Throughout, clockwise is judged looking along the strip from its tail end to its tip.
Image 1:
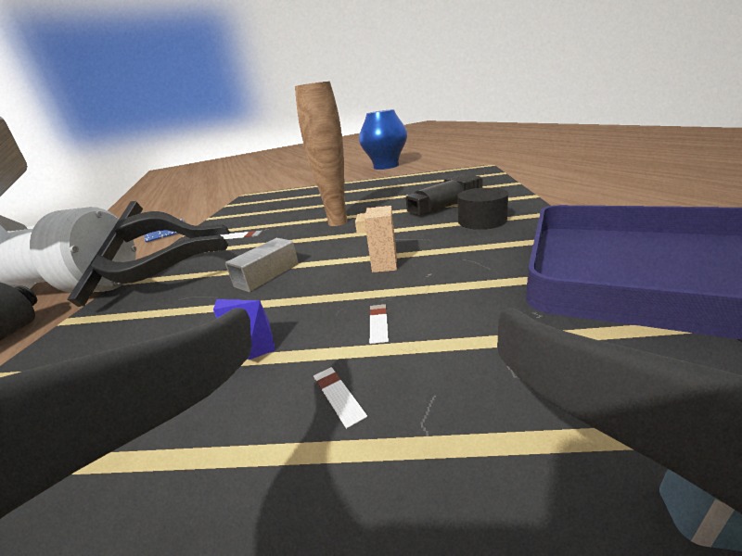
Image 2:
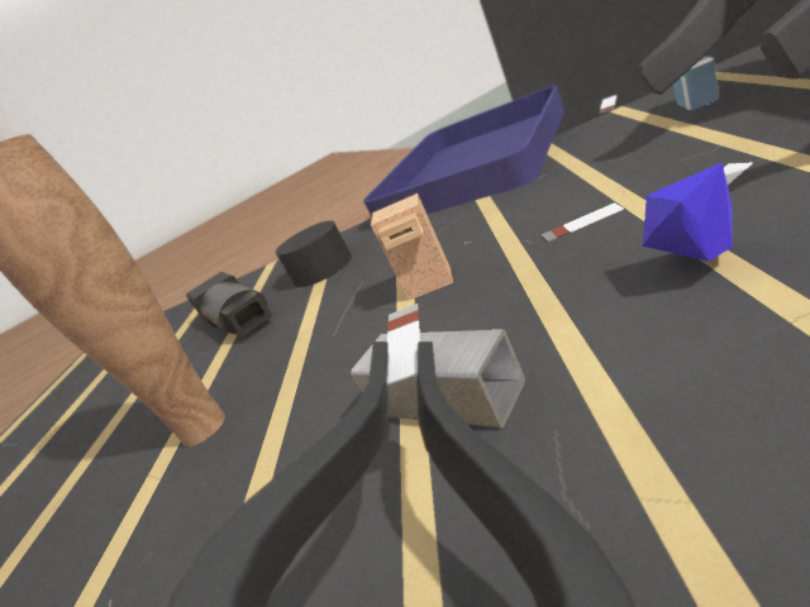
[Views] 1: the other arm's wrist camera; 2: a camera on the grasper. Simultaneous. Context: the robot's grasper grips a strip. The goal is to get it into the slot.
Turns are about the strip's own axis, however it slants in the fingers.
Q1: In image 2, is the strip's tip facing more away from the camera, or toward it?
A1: away
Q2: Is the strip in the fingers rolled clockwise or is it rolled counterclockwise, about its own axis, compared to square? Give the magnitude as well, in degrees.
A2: counterclockwise, 24 degrees
